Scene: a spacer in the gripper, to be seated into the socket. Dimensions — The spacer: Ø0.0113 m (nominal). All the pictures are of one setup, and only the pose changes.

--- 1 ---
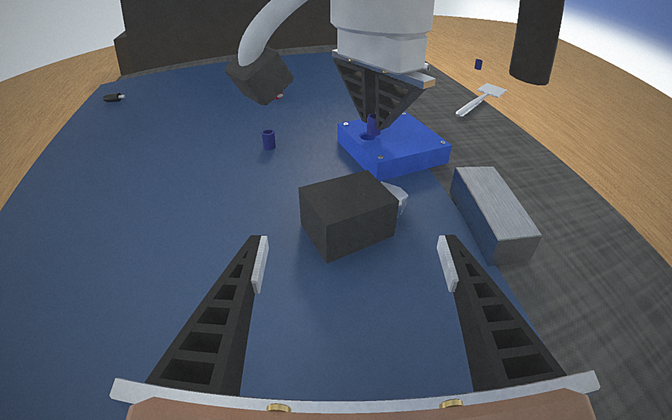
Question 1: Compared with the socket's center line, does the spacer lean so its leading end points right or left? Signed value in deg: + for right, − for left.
0

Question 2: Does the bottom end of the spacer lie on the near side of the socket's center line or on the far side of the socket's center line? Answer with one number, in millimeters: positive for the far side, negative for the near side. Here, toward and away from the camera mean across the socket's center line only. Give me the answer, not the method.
-0.1
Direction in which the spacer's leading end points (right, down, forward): [-0.01, 0.77, 0.64]
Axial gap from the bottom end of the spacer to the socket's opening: 3.5 mm

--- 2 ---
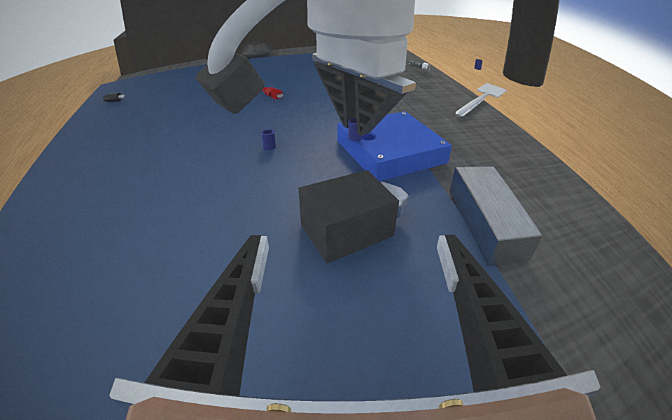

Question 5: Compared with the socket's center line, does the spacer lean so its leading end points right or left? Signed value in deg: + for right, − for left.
0

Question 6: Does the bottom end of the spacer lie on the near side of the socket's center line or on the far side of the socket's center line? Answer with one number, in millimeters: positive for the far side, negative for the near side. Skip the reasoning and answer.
-9.4
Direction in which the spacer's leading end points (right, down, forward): [-0.01, 0.77, 0.64]
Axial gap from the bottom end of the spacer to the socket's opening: 2.6 mm
